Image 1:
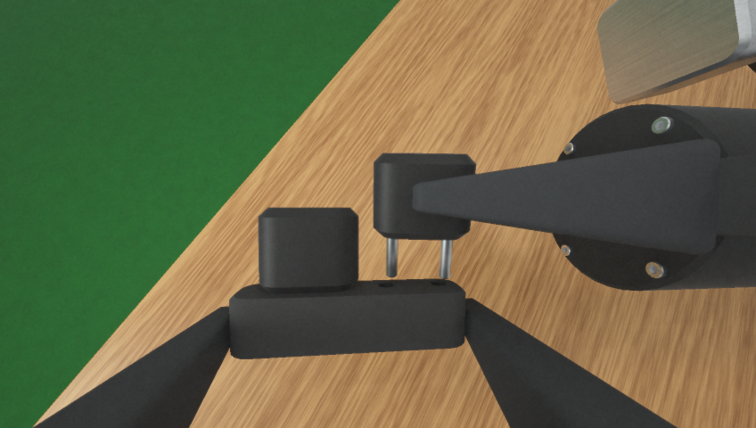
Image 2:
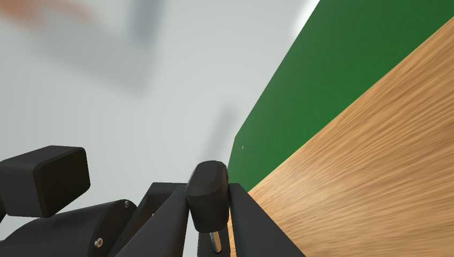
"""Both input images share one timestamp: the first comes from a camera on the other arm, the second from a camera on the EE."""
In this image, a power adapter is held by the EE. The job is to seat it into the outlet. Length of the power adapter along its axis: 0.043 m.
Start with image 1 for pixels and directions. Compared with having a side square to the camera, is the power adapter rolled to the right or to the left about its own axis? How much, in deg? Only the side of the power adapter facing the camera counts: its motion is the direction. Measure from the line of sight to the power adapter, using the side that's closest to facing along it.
7° right
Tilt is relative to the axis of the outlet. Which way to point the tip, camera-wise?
Toward the camera.
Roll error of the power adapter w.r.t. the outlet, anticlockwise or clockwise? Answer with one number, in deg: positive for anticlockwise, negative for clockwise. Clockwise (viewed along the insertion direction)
-8
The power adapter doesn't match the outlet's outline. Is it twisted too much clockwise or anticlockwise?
clockwise
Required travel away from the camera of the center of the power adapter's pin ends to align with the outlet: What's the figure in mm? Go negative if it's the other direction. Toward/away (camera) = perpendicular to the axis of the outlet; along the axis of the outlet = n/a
-1.6
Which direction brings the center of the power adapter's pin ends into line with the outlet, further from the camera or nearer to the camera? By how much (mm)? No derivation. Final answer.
1.6 mm nearer
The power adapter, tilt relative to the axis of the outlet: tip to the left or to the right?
Left
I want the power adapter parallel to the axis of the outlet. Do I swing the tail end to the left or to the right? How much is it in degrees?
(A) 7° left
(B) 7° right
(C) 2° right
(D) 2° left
D
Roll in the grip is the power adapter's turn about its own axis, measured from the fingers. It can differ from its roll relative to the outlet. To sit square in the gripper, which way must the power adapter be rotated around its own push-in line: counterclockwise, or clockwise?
It must be rotated counterclockwise, by 8 degrees.
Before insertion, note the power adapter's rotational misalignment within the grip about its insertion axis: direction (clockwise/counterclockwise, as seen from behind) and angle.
Clockwise, 8°
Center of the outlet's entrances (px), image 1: (412, 284)
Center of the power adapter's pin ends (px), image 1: (417, 276)
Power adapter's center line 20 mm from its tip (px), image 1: (420, 222)
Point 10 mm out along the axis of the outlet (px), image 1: (412, 256)
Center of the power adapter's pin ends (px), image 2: (219, 234)
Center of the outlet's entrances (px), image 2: (217, 234)
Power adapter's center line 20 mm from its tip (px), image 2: (213, 207)
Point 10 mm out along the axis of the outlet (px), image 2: (217, 221)
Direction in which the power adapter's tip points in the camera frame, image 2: [0.17, 0.96, 0.24]
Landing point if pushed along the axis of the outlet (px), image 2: (219, 237)
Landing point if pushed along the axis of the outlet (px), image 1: (417, 282)
